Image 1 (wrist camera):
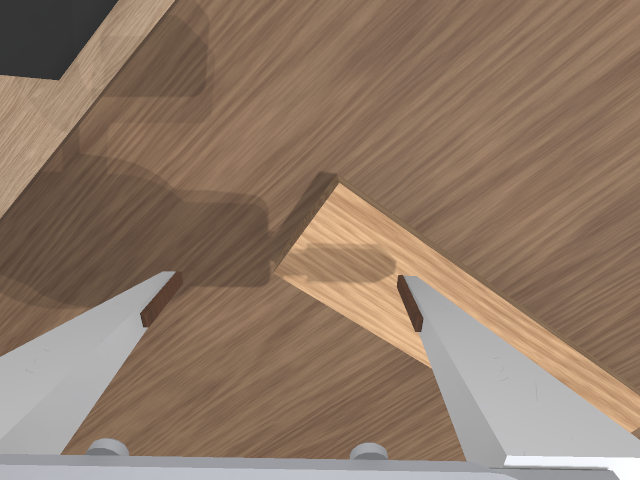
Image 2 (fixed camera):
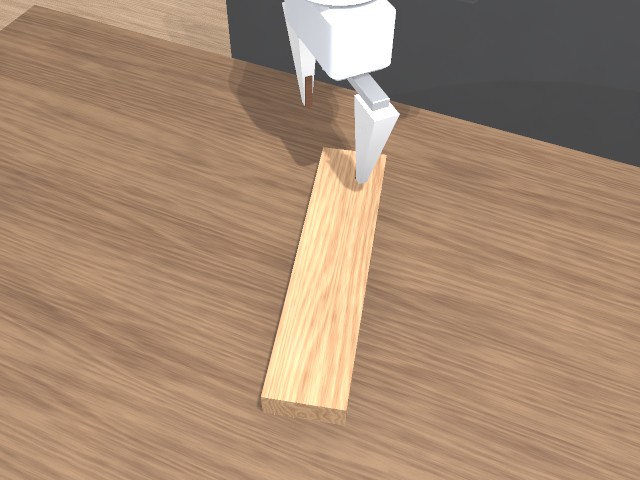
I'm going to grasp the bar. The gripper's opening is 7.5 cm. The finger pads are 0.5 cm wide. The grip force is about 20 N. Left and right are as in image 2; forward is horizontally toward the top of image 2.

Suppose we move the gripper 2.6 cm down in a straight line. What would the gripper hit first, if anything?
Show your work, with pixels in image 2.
Path of the gripper's tip: (332, 141) to (331, 170)
Height above the table: 2.6 cm to 0.0 cm
After 1.0 cm, a finger hits the bar at (355, 191).
Answer: The bar
